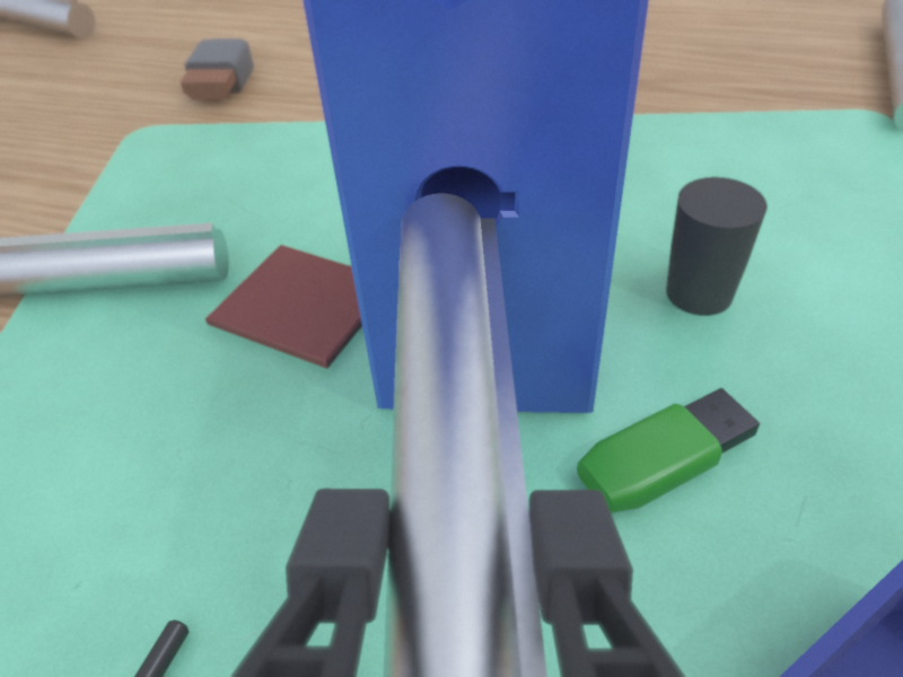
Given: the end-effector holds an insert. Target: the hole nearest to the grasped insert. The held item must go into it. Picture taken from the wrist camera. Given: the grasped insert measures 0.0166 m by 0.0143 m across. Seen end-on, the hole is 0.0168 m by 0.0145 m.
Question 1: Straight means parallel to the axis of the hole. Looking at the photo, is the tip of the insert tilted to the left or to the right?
To the left.
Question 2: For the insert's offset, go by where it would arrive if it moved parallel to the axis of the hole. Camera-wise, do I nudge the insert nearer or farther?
nearer
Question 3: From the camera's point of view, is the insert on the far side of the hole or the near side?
The far side
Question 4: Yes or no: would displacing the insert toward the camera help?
Yes
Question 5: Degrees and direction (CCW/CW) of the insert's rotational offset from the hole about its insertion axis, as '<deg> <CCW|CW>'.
2 CW
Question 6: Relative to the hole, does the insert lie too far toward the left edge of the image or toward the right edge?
It lies too far toward the left edge.
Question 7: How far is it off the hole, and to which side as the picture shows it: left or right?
3.0 mm to the left
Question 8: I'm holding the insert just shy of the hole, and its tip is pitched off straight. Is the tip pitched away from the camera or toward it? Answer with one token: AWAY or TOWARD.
AWAY
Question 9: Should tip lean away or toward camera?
toward
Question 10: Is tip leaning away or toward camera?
away
